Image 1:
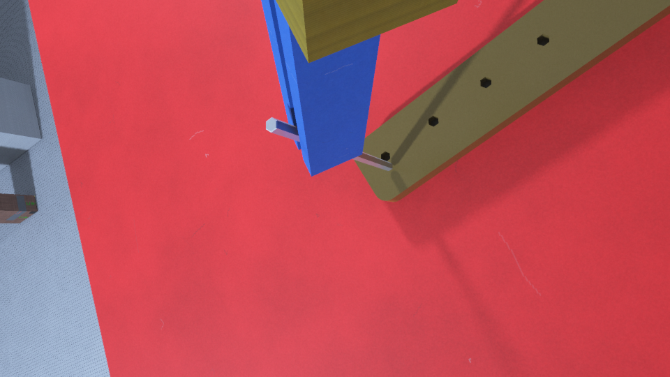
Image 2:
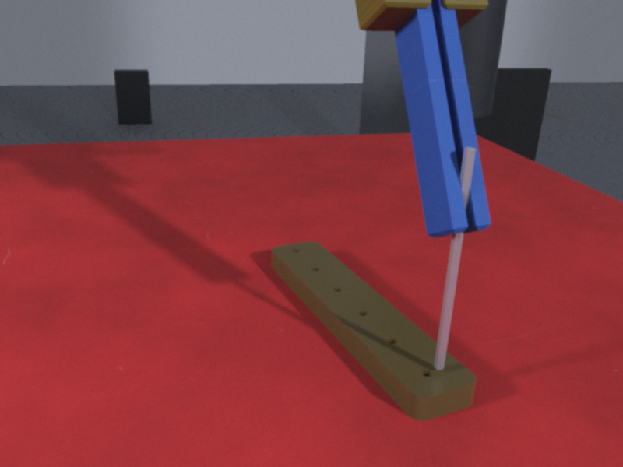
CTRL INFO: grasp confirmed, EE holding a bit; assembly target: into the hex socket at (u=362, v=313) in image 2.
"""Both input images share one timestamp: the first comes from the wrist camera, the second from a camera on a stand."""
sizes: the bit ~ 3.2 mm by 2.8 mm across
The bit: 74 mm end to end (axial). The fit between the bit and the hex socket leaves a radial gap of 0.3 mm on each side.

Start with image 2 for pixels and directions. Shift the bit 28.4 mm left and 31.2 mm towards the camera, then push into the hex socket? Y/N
No. That move goes the wrong way. Turn the bit 4 deg counterclockwise, as seen from its top. Move the bit 28.4 mm left and 31.2 mm away from the camera. Then push it straight in.
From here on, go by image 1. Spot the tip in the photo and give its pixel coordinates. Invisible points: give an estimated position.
(388, 166)
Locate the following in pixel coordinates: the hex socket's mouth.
(485, 82)
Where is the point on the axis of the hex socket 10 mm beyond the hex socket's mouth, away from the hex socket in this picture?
(481, 73)
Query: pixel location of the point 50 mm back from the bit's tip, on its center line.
(323, 143)
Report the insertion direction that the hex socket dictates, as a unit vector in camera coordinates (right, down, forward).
[0.44, 0.07, 0.90]
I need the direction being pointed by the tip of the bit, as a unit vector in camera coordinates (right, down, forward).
[0.44, 0.07, 0.90]
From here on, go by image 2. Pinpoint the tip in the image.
(438, 367)
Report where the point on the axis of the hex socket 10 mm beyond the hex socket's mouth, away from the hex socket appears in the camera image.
(364, 290)
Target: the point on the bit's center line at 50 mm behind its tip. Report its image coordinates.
(459, 226)
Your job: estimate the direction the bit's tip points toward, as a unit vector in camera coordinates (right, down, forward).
[-0.04, 0.92, 0.39]
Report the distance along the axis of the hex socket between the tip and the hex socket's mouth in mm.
1.4 mm
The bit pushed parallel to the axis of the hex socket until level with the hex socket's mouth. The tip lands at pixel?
(438, 371)
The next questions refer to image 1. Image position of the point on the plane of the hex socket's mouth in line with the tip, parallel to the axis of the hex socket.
(390, 167)
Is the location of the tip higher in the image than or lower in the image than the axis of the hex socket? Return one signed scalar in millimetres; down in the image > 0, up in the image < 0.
26.1
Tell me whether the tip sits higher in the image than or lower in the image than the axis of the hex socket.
lower
